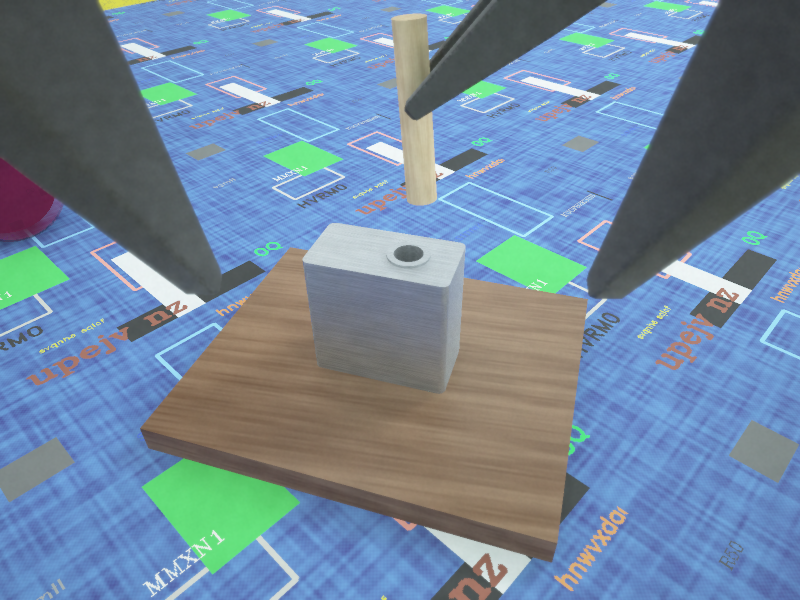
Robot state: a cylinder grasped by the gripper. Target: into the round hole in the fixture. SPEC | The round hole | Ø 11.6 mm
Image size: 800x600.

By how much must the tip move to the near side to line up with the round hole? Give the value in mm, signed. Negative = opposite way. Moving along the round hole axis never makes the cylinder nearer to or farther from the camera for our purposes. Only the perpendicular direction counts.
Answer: -6
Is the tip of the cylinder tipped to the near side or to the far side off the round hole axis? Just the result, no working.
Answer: near side
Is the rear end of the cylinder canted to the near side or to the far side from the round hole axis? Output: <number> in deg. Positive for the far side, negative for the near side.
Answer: +4
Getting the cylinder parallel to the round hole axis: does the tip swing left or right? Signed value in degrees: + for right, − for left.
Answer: -4
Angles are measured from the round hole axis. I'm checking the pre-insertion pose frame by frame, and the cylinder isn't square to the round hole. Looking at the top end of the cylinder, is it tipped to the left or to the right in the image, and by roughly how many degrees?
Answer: To the left, about 4°
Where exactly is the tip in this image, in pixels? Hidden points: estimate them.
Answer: (421, 198)
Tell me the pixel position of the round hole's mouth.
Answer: (408, 253)
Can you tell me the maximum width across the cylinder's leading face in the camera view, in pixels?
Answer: 30
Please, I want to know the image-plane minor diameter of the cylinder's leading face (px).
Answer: 13
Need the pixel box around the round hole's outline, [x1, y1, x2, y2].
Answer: [393, 245, 423, 262]
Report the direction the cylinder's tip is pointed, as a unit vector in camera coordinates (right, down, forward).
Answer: [0.08, 0.83, 0.56]
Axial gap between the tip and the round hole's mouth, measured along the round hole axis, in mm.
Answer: 27 mm
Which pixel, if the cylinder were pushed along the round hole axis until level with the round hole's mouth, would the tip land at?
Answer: (421, 262)
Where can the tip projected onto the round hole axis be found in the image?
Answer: (408, 190)
